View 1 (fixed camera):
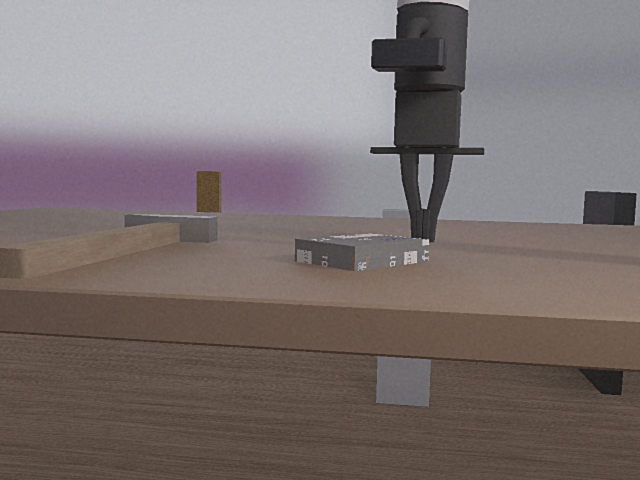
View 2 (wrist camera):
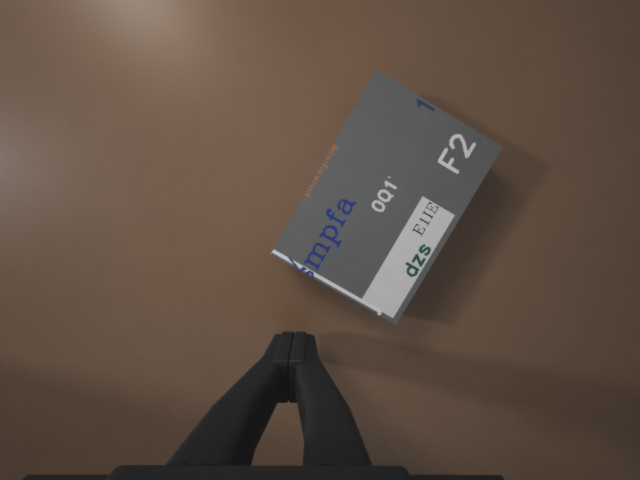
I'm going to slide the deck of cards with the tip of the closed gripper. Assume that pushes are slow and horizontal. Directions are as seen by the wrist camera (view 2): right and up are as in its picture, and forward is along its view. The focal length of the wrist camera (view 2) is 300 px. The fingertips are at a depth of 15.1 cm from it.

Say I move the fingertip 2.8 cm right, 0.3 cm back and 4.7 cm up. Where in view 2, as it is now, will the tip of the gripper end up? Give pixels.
(350, 254)

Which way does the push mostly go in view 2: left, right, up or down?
up

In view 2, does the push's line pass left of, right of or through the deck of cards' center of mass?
Through it

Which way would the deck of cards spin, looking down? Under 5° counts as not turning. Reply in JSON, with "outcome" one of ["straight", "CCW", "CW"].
{"outcome": "straight"}

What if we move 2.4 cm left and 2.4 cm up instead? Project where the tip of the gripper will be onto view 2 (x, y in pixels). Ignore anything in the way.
(246, 300)

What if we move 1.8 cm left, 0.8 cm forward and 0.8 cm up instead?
(260, 327)
